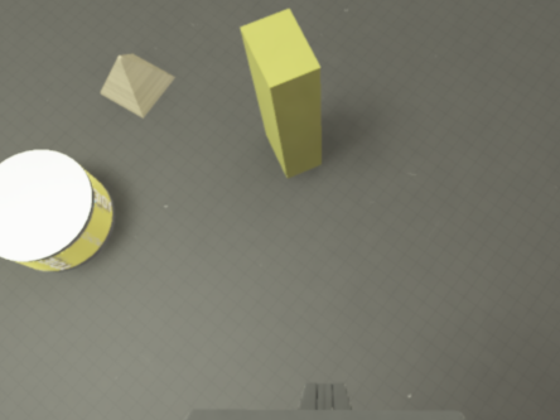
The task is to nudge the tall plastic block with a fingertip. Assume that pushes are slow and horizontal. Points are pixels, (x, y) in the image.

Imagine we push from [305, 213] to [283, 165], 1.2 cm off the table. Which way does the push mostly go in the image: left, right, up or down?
up

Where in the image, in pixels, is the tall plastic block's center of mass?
[288, 107]

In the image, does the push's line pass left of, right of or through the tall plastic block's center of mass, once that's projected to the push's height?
Left of it

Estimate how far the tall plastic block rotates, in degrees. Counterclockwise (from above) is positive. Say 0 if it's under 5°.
-18
